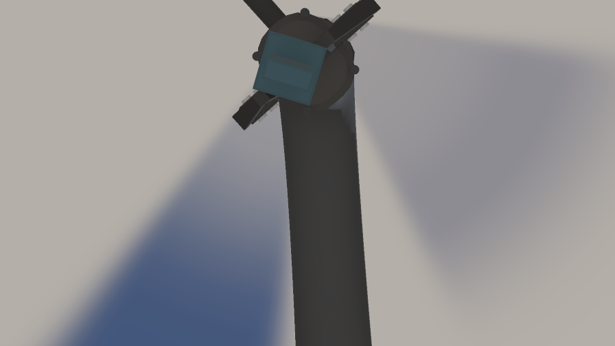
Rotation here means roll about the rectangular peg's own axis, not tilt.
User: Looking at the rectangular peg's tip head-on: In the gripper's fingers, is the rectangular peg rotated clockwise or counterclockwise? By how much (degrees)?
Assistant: Counterclockwise, 32°
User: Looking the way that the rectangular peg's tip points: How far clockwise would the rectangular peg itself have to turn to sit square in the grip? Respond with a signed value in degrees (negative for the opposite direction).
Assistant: -32
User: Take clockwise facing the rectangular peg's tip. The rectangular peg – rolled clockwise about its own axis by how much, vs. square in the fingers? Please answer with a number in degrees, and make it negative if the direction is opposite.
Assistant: -32
